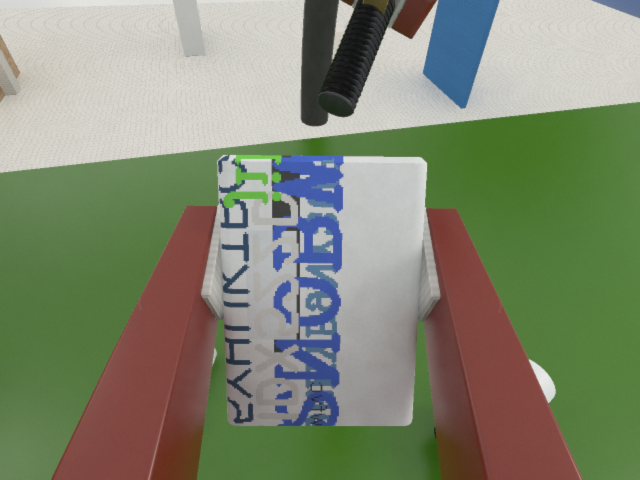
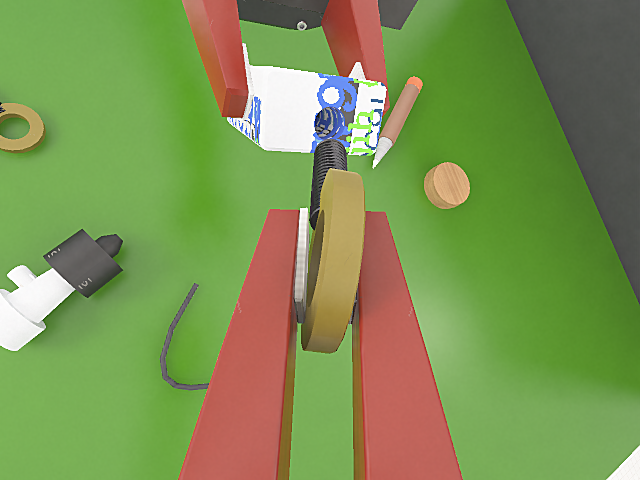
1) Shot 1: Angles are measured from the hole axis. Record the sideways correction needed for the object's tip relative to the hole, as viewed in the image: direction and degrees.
Right, 20°
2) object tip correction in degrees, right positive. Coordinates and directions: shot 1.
20
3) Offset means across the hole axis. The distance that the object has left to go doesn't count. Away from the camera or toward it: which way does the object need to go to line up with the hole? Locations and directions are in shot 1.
toward
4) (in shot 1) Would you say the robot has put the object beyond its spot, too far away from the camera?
Yes
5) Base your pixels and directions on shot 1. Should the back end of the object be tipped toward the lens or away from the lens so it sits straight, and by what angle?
Toward the lens, 22°
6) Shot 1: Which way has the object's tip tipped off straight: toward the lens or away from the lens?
Toward the lens, by 22°.
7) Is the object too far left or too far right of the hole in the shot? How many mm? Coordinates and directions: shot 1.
Right, 4.4 mm
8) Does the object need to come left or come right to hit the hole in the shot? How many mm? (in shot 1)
Left, 4.4 mm
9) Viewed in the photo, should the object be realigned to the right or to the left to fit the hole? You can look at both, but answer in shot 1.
Left
